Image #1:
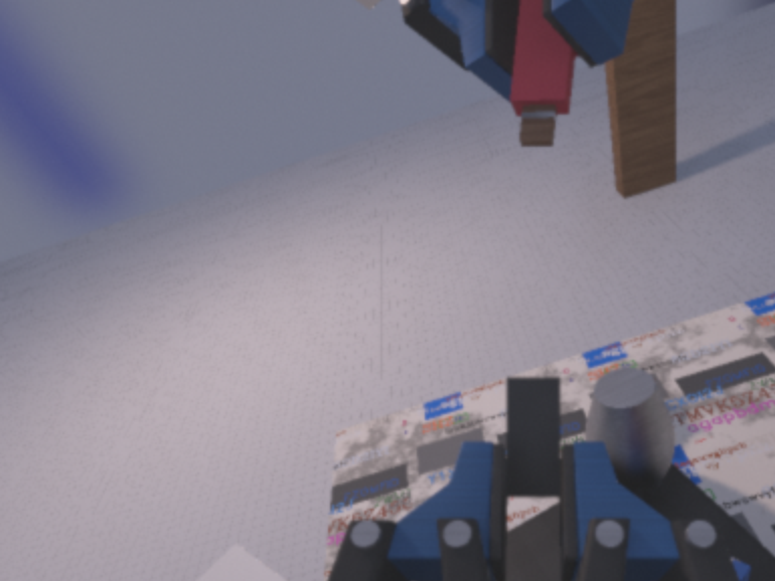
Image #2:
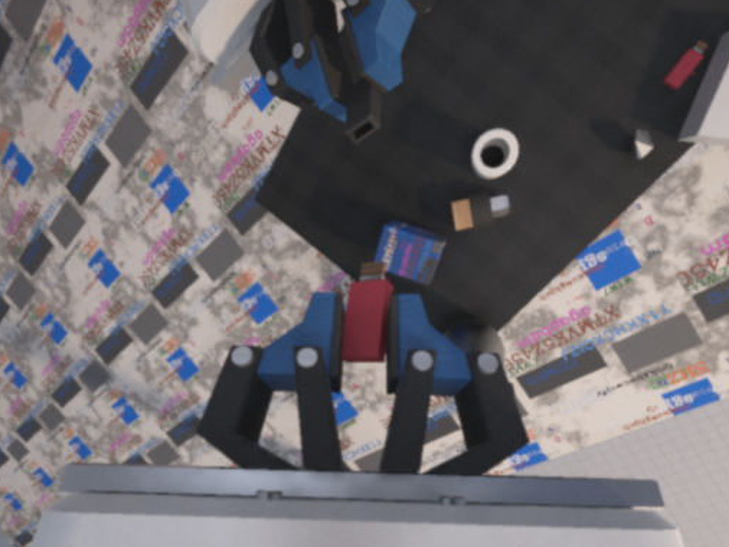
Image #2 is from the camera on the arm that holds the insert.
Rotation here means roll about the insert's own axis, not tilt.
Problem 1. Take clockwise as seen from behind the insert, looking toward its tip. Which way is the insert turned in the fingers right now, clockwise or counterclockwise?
Counterclockwise

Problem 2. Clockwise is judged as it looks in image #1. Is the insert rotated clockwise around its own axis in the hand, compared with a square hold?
Yes

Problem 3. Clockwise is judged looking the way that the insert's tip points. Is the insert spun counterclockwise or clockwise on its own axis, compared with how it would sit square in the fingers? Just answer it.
Counterclockwise
